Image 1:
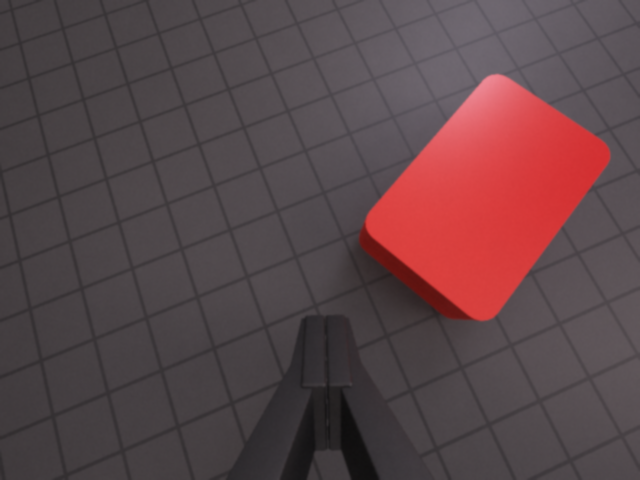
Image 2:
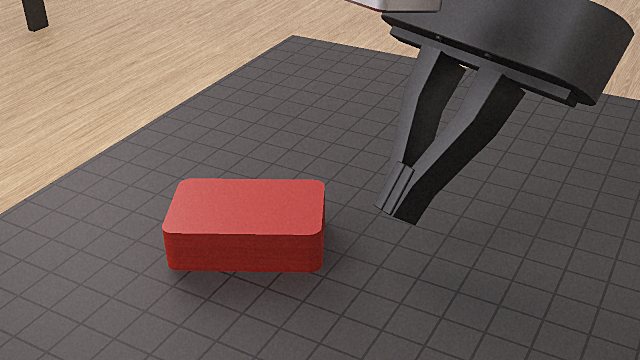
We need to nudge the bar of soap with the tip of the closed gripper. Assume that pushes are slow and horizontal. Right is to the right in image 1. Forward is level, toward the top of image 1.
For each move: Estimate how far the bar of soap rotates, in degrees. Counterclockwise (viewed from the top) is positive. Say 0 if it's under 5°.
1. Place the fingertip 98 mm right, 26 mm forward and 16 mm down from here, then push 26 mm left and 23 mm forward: 0
